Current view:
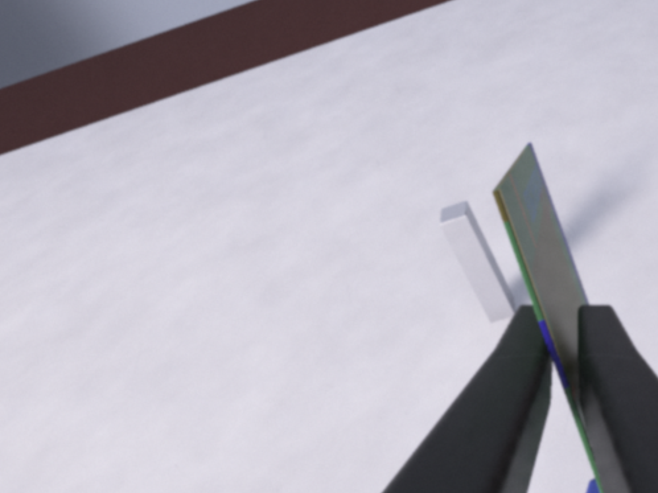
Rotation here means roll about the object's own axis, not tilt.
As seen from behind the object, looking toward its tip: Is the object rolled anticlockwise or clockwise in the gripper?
Anticlockwise

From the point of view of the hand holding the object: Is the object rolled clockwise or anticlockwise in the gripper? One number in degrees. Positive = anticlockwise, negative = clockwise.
20
